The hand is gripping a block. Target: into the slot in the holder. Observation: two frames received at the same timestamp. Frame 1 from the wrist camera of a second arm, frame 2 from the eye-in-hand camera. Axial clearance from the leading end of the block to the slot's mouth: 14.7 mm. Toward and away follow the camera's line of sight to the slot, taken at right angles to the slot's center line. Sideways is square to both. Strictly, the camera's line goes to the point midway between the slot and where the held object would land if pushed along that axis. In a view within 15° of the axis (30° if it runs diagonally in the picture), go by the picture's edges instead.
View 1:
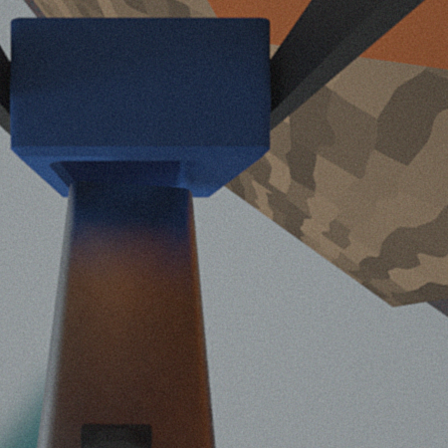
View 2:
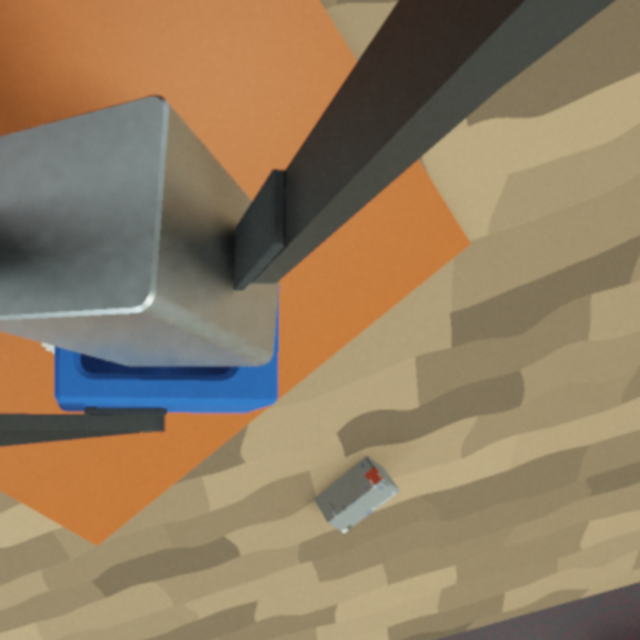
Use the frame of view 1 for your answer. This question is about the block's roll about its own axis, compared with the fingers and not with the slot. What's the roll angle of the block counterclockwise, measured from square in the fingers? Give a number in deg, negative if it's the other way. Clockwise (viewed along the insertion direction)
-4
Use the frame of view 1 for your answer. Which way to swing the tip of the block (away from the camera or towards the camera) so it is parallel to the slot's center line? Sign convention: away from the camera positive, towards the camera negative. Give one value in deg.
-33
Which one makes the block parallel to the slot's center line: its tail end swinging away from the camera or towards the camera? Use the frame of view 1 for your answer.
Away
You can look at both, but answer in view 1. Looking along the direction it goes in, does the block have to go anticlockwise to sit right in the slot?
Yes
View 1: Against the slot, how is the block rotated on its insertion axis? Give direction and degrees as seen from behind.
Clockwise 4°
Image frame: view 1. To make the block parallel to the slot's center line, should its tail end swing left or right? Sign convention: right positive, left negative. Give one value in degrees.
1
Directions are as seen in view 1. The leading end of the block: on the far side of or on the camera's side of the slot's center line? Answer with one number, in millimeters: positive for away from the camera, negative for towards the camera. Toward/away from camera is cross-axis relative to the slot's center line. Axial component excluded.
9
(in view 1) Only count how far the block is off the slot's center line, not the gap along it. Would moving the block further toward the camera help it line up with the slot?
Yes
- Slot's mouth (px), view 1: (128, 180)
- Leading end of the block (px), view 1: (126, 231)
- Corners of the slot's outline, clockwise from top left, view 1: (54, 162), (202, 162), (178, 192), (78, 192)
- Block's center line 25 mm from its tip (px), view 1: (124, 301)
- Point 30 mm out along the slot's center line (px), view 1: (128, 280)
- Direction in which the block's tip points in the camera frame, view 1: [0.01, -0.84, 0.54]
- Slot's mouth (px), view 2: (157, 313)
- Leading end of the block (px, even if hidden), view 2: (196, 303)
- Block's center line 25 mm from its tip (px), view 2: (156, 280)
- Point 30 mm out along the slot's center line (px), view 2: (171, 283)
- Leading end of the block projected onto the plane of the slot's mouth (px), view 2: (187, 316)
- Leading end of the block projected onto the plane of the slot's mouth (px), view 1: (126, 185)
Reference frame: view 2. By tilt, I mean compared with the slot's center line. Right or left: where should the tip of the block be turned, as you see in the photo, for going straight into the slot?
left
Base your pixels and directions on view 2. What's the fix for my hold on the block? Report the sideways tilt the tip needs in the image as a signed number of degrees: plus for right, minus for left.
-28°
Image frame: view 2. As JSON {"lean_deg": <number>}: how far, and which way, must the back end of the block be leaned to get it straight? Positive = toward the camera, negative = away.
{"lean_deg": -18}
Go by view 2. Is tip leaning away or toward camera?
away
